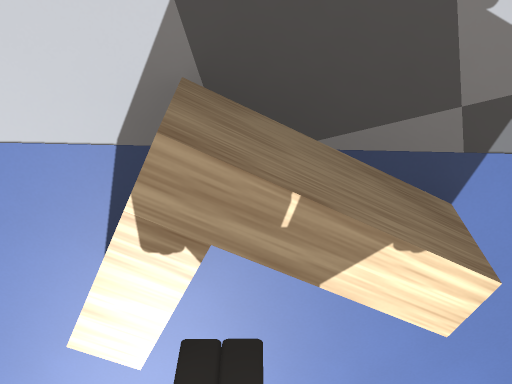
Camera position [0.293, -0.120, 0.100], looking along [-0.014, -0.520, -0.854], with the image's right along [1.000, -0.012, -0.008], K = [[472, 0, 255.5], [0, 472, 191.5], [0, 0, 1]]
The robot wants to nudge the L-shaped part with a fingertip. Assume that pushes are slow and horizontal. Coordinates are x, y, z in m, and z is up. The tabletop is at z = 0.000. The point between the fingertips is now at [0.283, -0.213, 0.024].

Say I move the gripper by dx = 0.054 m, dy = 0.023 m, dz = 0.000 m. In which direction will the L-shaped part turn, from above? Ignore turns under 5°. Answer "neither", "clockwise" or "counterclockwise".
counterclockwise

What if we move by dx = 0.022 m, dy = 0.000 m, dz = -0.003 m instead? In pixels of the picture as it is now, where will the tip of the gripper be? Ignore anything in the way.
[313, 347]

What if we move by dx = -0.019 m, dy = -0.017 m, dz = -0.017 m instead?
[164, 348]
